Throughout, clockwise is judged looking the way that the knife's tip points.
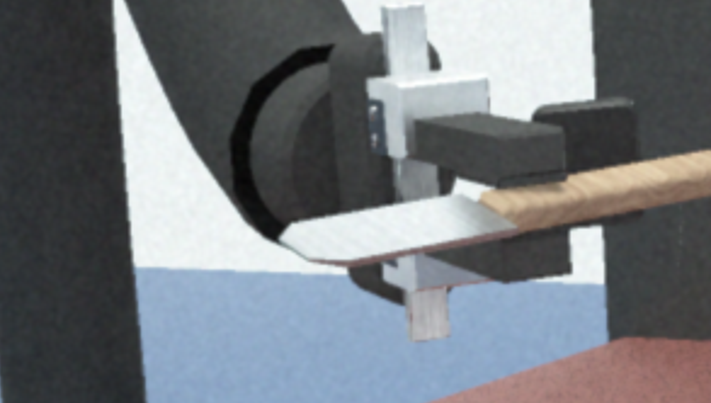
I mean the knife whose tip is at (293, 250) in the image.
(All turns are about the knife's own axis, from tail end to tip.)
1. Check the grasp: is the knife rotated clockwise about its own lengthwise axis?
No

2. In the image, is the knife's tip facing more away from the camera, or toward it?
Toward
